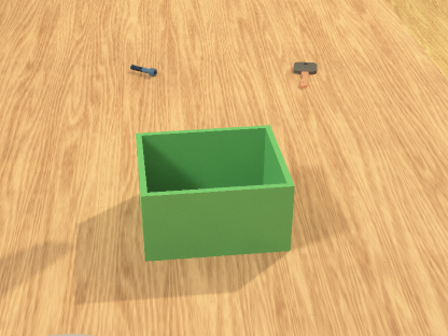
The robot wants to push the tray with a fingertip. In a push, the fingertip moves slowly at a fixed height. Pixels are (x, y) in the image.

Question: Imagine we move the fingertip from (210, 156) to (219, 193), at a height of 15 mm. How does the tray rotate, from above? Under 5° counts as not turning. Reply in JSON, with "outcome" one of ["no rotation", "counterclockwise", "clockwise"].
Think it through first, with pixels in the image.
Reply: In the image, it goes mostly down.
The center of mass is at (210, 196). Projected to the push's height, it's at (210, 202).
The push's line passes right of the center of mass.
Pushing down, right of the center of mass, turns it clockwise.
Answer: {"outcome": "clockwise"}
